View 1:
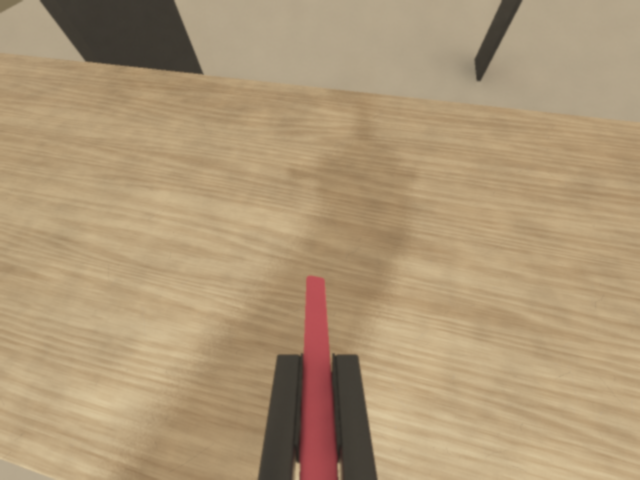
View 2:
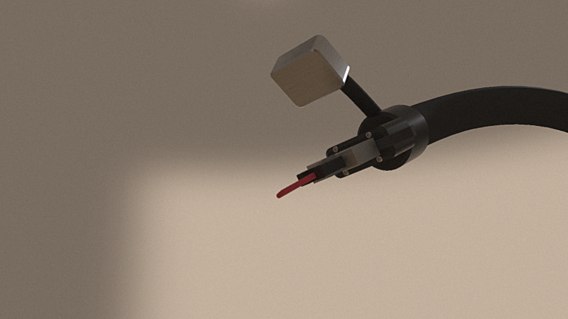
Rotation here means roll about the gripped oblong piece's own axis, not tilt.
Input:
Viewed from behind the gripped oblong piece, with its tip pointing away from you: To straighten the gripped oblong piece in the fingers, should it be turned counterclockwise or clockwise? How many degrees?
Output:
15 deg counterclockwise
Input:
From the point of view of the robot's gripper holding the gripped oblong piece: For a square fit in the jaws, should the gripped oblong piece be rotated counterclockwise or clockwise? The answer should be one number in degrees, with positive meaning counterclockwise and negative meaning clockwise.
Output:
15
